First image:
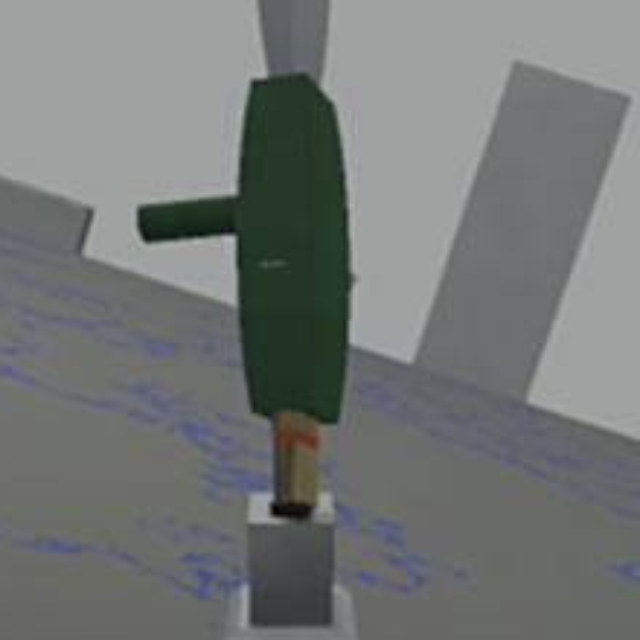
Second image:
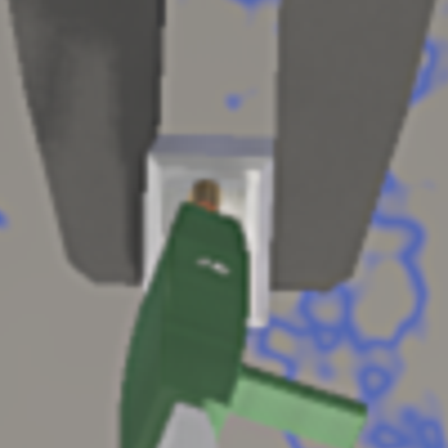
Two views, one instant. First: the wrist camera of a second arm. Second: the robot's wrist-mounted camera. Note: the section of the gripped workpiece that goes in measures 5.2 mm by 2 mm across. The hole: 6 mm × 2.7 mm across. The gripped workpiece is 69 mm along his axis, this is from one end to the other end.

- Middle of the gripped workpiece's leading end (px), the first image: [296, 505]
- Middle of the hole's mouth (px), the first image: [290, 508]
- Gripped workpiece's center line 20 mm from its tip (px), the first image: [294, 210]
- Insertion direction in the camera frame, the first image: [0.00, 0.98, 0.19]
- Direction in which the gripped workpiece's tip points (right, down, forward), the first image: [0.01, 0.99, -0.16]
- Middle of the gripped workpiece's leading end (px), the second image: [198, 211]
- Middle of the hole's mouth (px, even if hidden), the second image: [202, 256]
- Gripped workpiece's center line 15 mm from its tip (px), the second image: [187, 325]
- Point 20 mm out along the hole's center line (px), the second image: [189, 304]
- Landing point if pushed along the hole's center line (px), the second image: [198, 209]
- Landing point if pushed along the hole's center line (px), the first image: [296, 519]
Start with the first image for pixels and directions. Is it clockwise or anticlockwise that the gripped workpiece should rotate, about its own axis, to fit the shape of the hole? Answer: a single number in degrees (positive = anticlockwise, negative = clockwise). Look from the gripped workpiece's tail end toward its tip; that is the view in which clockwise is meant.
19
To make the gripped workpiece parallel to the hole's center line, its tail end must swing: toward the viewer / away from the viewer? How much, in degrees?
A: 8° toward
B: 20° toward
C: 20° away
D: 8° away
B
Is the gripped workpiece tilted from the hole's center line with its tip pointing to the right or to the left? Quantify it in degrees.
0°
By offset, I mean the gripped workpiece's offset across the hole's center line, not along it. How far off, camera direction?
3.1 mm too close to the camera.
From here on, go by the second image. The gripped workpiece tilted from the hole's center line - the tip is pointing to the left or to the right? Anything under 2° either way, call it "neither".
neither
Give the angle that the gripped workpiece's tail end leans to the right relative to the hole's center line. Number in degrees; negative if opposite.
0
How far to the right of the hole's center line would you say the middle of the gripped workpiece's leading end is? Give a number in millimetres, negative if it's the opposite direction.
-0.3
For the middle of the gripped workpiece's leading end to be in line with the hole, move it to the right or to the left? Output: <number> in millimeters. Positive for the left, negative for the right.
-0.3
